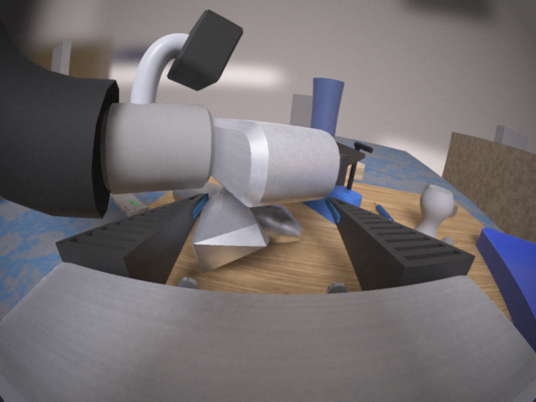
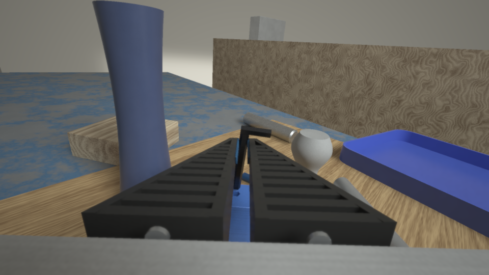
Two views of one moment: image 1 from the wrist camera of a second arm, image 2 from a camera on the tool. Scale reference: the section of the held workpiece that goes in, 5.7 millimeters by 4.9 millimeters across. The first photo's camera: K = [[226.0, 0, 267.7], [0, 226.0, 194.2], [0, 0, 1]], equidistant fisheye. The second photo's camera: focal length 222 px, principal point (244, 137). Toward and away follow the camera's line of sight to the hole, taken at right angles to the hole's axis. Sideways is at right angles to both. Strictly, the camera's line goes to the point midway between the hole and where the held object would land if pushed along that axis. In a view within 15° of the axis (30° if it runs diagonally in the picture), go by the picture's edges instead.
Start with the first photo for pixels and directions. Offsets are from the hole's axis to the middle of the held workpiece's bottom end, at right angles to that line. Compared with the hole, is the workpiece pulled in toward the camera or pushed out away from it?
Pushed out
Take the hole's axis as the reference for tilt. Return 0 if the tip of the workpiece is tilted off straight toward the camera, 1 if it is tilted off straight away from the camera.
1
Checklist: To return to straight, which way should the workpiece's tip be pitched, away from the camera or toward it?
The tip should be pitched 6° toward the camera.
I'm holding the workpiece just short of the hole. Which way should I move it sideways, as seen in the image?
Left.
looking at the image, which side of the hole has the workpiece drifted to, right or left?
right
